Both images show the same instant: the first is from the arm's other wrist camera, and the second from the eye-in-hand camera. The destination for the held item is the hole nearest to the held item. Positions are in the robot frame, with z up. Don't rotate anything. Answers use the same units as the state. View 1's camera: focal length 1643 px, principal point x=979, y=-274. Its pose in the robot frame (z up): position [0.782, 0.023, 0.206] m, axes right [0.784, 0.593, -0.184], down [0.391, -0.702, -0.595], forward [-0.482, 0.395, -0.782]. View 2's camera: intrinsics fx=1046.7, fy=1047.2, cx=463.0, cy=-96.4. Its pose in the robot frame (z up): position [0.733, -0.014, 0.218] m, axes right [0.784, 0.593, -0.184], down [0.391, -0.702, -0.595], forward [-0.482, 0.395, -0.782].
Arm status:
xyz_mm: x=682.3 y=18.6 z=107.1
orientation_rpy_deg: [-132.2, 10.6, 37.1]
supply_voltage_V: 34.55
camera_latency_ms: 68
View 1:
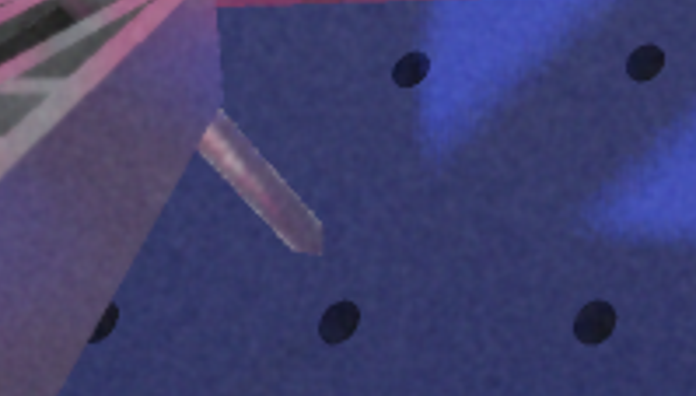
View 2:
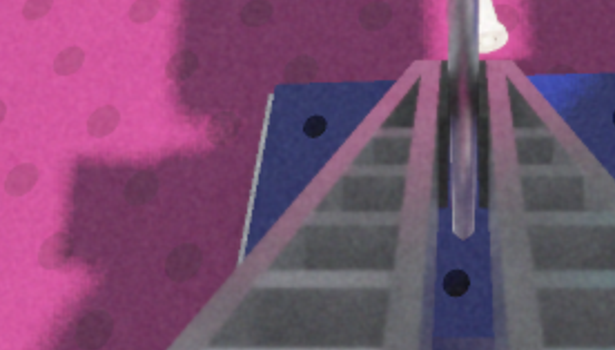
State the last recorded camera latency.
68 ms
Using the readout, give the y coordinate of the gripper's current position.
18.6 mm
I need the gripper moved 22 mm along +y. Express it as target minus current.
x=0.0 y=22.0 z=0.0
